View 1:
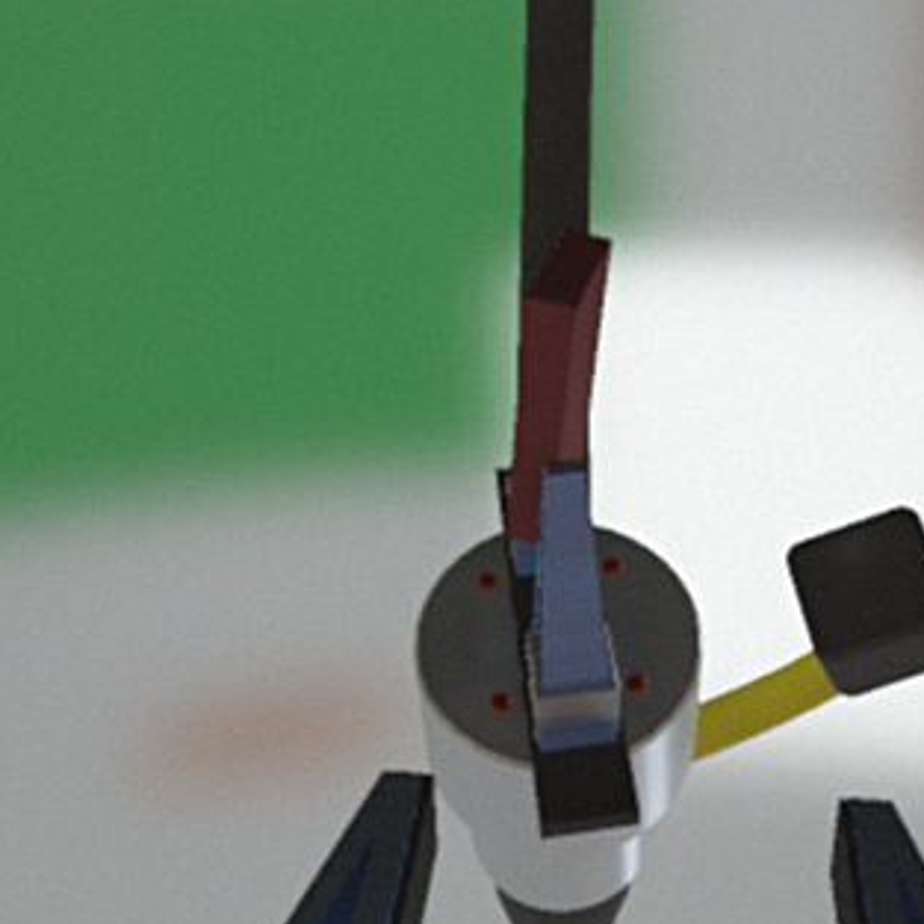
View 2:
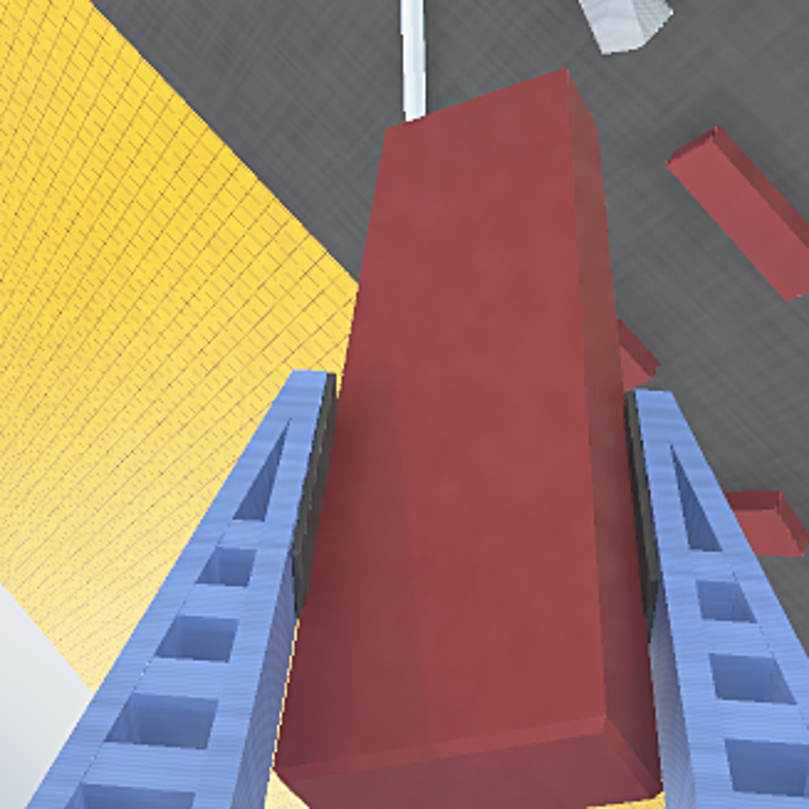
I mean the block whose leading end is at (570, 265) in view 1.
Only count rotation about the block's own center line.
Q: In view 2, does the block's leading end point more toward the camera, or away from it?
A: away
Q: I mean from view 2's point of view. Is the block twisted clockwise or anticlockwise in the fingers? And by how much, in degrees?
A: 26° anticlockwise
